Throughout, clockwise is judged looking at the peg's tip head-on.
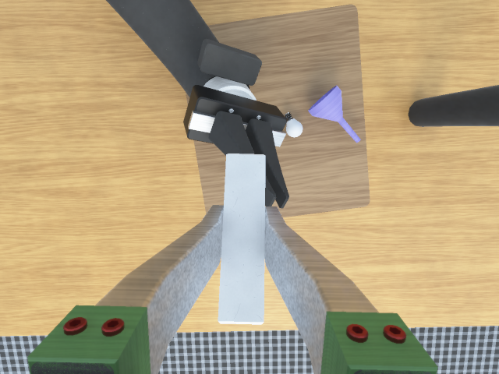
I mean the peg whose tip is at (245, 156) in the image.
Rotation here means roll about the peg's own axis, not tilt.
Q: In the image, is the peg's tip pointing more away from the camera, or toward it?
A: Away
